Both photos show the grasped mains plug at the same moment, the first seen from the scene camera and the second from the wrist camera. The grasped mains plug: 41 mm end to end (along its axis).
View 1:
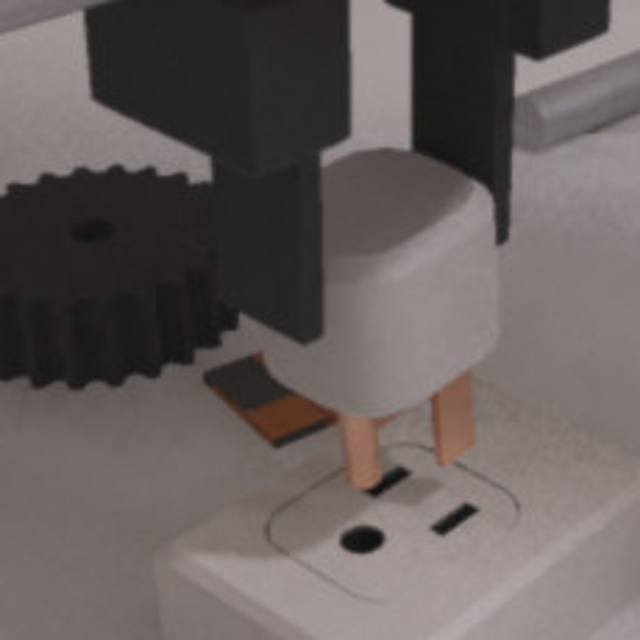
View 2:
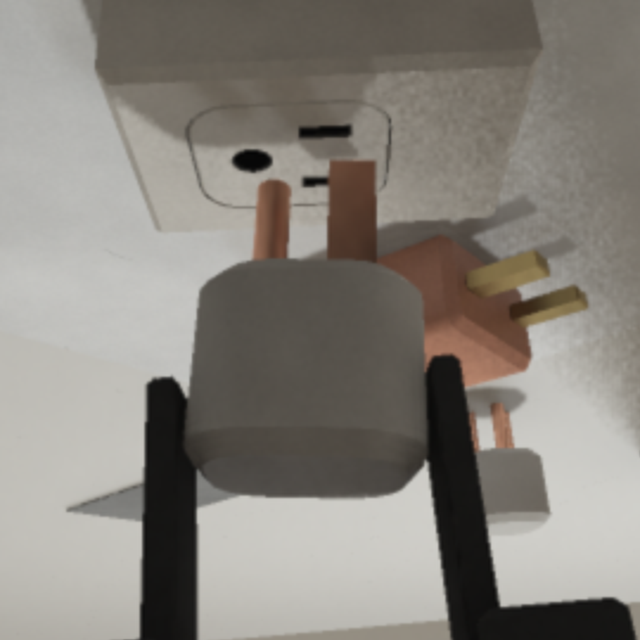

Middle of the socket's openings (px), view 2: [291, 159]
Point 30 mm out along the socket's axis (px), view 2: [297, 347]
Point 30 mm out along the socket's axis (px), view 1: [386, 331]
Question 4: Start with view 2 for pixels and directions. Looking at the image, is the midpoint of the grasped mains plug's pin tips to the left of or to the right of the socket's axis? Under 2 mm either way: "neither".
Right
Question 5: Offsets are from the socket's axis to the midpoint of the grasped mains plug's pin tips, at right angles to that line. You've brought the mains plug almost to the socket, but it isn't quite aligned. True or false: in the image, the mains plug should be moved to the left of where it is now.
True
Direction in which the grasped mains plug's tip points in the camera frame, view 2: [0.02, -0.87, 0.49]
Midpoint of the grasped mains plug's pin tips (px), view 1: [395, 457]
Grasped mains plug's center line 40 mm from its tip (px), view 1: [370, 206]
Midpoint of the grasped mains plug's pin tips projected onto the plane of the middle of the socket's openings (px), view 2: [314, 147]
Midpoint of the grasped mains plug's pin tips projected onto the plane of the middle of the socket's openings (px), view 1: [396, 497]
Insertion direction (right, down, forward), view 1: [-0.05, 0.87, 0.48]
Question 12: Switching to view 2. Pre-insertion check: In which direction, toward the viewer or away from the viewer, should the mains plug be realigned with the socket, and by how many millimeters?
Away from the viewer, 2.9 mm
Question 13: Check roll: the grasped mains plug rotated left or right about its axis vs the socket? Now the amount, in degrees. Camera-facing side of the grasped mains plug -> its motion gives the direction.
0.0 degrees
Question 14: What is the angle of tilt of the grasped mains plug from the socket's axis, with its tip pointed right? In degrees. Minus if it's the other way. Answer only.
3.9
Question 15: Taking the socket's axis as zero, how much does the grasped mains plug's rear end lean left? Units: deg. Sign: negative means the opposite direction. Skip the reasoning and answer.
3.9
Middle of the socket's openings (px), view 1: [393, 518]
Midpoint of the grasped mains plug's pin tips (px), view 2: [315, 186]
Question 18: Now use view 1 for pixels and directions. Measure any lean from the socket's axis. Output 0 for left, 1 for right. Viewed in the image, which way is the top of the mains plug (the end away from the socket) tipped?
0
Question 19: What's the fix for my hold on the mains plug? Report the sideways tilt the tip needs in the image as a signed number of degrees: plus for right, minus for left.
-2.7°
